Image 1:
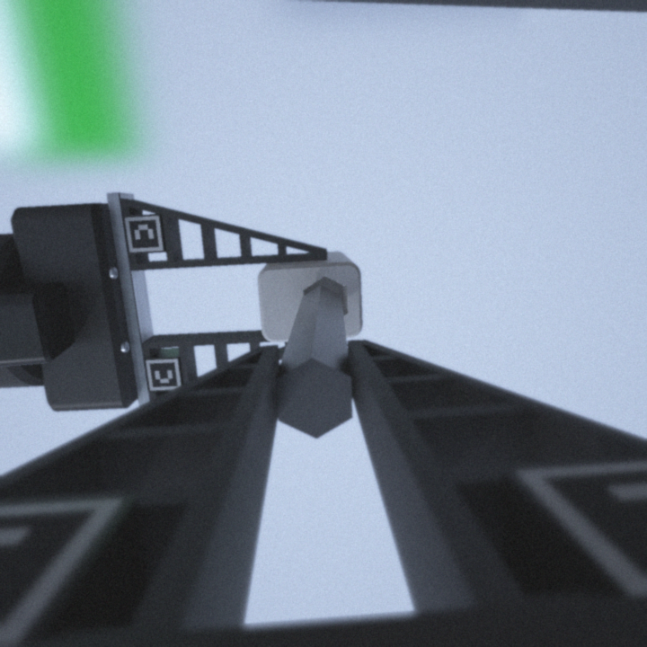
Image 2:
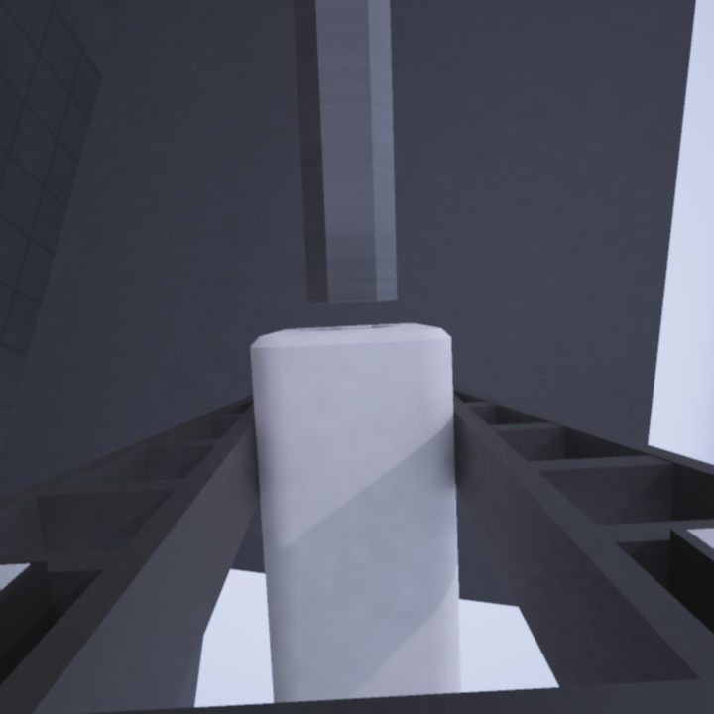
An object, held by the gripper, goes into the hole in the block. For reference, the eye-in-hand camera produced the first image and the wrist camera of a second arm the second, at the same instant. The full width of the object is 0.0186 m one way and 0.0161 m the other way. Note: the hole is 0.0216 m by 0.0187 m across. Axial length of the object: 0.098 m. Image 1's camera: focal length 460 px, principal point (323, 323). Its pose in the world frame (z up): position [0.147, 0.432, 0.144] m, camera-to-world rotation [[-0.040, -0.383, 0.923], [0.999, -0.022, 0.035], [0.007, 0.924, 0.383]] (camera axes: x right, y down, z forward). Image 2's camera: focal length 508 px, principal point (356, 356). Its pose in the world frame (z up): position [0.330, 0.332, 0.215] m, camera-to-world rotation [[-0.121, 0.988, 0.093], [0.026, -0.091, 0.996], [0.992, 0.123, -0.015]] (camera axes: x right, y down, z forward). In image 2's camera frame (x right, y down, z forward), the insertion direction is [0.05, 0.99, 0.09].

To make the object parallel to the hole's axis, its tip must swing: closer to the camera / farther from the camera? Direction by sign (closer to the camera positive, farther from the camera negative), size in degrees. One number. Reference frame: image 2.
+3.1

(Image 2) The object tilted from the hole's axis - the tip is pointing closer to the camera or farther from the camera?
farther

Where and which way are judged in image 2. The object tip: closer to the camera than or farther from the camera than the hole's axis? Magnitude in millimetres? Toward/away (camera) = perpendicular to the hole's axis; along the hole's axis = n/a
closer, 2.0 mm

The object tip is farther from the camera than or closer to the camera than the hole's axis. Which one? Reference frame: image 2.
closer
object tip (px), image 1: (322, 306)
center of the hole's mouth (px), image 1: (326, 301)
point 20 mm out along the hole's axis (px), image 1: (328, 310)
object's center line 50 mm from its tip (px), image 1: (319, 338)
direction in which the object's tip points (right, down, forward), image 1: [0.01, -0.24, 0.97]
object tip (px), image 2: (352, 301)
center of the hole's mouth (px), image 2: (347, 328)
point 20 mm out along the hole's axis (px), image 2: (342, 233)
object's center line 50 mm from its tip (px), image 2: (343, 43)
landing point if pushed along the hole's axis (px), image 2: (353, 328)
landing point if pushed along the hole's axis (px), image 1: (321, 304)

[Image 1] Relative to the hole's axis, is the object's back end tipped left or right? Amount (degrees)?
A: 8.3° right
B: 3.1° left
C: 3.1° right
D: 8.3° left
B

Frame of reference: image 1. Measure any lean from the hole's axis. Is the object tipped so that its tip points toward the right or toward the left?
Its tip points toward the right.
